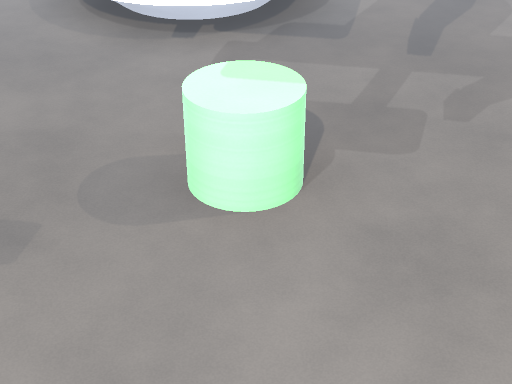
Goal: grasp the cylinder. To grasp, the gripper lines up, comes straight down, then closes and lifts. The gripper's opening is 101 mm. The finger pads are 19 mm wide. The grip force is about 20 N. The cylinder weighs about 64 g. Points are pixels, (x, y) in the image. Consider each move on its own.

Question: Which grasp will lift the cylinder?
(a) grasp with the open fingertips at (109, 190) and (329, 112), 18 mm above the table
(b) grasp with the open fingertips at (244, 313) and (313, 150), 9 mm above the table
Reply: (a)

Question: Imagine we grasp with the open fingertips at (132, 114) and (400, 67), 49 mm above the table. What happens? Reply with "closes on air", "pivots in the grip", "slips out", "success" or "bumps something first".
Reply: closes on air

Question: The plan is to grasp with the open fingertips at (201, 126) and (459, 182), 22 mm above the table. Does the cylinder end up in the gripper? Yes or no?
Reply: No

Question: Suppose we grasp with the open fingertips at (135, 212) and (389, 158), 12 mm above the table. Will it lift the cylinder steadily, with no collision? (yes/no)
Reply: no

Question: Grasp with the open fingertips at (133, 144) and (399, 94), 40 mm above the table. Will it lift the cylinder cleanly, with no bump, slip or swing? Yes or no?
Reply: No

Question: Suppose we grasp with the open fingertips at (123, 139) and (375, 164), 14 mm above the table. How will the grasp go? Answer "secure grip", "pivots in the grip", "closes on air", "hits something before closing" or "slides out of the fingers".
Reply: secure grip

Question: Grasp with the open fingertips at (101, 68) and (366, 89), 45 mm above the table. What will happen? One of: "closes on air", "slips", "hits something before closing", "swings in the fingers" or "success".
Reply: closes on air

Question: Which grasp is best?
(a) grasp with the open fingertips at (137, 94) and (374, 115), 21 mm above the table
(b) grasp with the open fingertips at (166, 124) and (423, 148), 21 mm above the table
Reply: (b)

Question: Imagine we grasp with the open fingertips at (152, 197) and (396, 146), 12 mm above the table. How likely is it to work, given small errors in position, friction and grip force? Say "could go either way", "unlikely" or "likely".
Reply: could go either way

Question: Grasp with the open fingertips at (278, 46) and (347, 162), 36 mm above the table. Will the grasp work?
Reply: No.
